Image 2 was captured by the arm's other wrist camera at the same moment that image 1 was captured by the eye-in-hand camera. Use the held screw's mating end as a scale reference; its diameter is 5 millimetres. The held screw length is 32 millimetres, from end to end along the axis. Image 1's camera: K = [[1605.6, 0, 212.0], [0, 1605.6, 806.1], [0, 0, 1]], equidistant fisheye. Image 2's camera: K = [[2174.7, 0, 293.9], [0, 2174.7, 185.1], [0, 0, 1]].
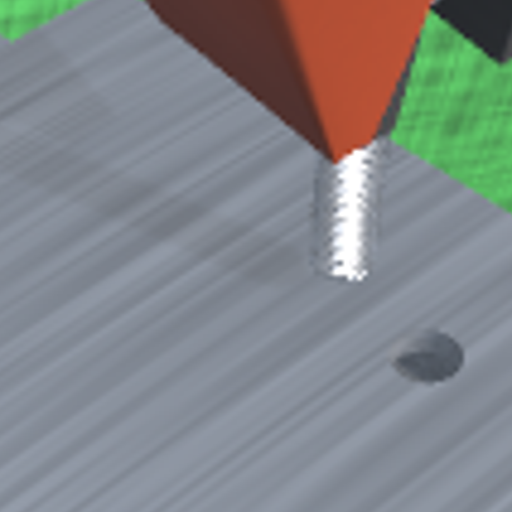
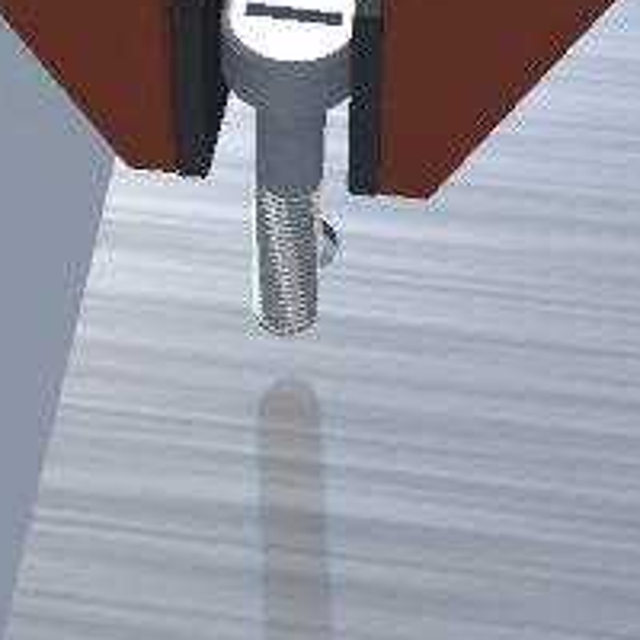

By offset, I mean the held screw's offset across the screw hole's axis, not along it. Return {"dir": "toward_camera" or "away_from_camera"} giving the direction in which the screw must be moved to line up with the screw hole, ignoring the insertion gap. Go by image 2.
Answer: {"dir": "away_from_camera"}
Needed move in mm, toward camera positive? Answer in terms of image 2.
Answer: -8.6 mm
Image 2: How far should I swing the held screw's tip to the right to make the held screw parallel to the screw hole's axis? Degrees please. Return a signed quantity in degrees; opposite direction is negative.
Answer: 3
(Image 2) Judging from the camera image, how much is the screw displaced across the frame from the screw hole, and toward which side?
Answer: 1.8 mm toward the left
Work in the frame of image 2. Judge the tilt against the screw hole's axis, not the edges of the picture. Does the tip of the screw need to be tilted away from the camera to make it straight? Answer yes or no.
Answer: yes
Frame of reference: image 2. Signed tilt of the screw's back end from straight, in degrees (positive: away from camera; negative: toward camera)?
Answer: +7°
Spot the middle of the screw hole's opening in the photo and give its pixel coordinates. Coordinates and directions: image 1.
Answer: [426, 356]
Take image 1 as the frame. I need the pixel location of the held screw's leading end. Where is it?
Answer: [341, 258]
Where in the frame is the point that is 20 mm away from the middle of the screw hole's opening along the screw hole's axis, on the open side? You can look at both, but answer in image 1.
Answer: [438, 144]
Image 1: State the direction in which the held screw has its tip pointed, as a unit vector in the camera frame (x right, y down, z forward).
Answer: [0.00, 0.36, 0.93]
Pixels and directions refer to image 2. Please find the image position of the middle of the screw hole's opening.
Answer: [304, 243]
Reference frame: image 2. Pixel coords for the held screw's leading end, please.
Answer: [285, 311]
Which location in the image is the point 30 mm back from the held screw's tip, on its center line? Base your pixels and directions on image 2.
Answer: [293, 40]
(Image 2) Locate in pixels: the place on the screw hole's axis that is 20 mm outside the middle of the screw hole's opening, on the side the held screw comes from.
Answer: [296, 99]
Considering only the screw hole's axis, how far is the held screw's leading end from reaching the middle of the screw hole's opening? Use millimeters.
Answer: 4.0 mm
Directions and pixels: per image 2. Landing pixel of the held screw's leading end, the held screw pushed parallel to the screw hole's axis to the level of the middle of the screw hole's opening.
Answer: [287, 337]
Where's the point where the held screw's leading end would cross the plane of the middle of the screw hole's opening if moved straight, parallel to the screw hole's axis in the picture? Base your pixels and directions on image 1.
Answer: [341, 296]
